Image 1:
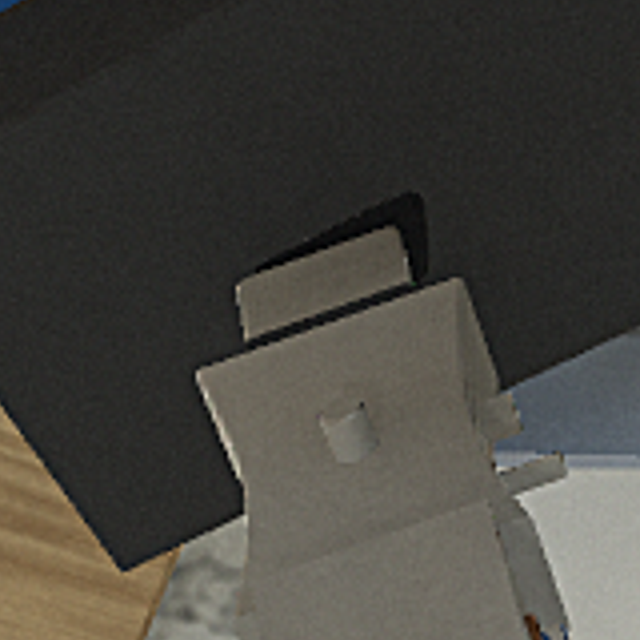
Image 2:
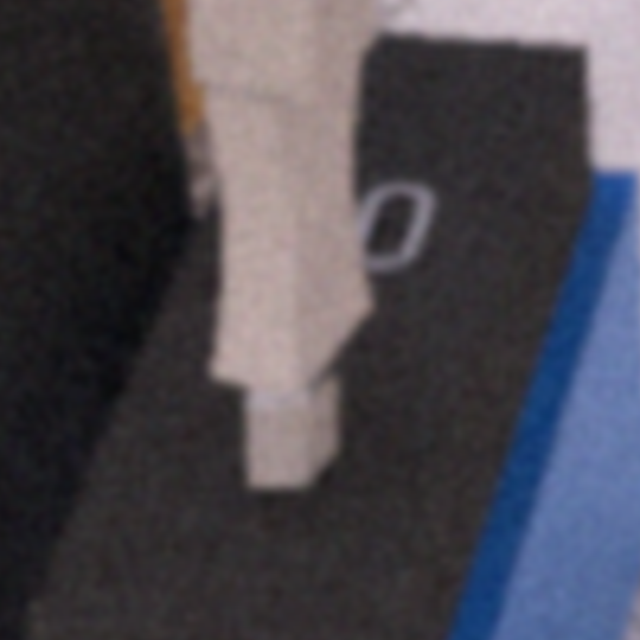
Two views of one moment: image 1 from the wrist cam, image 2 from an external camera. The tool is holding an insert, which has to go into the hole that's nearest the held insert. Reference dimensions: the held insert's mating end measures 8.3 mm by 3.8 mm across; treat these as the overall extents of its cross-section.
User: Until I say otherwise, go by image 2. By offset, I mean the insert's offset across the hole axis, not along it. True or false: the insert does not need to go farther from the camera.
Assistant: False
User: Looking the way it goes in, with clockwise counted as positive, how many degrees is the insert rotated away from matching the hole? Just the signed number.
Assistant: +11
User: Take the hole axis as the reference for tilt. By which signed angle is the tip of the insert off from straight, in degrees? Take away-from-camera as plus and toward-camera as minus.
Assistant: -7°
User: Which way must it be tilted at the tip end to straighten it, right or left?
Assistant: right
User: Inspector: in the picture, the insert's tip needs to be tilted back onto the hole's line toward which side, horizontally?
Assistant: Right
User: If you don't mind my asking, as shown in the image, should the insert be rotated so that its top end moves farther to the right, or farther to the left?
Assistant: Its top end should move 3° farther to the left.
